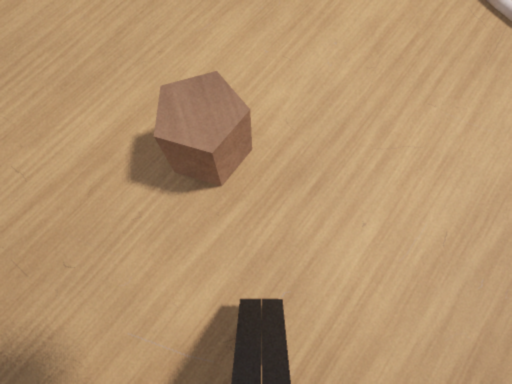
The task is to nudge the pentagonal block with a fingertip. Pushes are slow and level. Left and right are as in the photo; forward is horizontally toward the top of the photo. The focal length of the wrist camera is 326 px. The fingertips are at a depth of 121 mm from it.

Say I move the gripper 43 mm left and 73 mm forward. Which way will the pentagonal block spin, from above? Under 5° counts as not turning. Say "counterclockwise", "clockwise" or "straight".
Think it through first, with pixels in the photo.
The push goes from (261, 313) to (165, 142).
In the photo, it goes mostly up.
The center of mass is at (205, 131). Projected to the push's height, it's at (208, 143).
The push's line passes left of the center of mass.
Pushing up, left of the center of mass, turns it clockwise.
Answer: clockwise
